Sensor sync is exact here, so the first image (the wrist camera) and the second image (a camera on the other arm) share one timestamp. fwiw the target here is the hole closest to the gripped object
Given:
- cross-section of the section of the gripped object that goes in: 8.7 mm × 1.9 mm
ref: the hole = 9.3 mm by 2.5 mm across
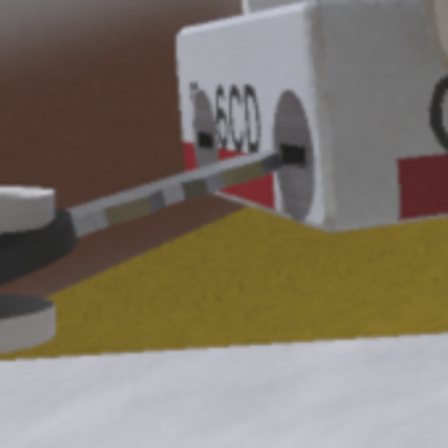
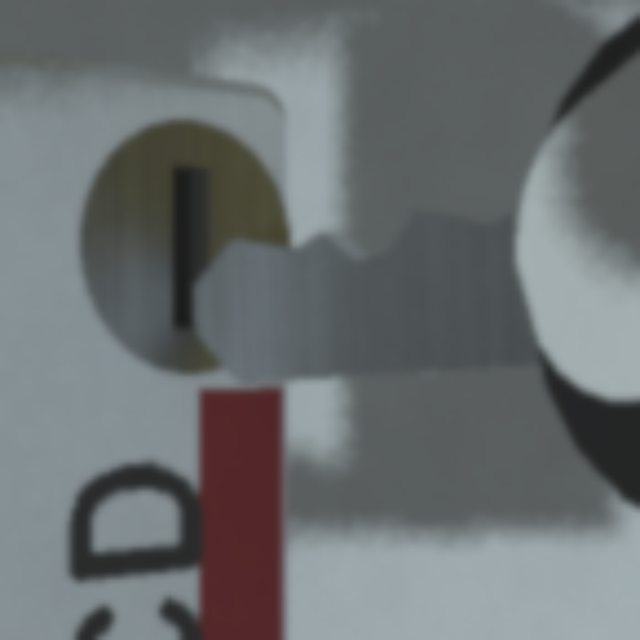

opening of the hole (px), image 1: [293, 155]
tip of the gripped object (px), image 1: [275, 158]
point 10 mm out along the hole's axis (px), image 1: [202, 165]
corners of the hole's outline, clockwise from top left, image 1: [279, 142], [305, 146], [307, 169], [281, 164]
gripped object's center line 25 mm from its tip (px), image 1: [51, 229]
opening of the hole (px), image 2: [190, 247]
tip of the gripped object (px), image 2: [206, 309]
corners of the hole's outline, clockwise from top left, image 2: [172, 164], [208, 167], [208, 328], [172, 328]
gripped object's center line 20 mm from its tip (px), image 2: [496, 283]
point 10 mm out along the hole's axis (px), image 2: [302, 241]
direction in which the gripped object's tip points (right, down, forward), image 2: [-0.86, 0.06, 0.50]
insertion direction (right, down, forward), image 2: [-0.75, 0.00, 0.66]
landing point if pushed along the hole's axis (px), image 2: [196, 309]
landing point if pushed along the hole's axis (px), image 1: [283, 157]

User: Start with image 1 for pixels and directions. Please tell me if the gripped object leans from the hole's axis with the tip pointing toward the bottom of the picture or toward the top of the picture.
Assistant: up

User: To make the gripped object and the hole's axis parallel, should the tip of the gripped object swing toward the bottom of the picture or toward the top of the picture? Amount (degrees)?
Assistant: down, 11°

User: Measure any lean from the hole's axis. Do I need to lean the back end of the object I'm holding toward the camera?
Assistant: No.

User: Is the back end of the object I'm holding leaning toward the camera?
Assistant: Yes.

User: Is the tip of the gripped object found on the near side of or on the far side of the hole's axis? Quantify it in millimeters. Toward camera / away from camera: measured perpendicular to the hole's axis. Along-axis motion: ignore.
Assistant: far side, 3.6 mm

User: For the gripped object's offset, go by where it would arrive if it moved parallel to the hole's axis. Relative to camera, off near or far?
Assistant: Far

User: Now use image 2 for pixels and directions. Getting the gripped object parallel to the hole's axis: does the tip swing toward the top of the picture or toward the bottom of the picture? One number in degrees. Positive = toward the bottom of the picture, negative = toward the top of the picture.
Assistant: -3

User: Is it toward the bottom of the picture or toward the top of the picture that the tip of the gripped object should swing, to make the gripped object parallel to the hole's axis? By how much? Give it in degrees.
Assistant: up, 3°
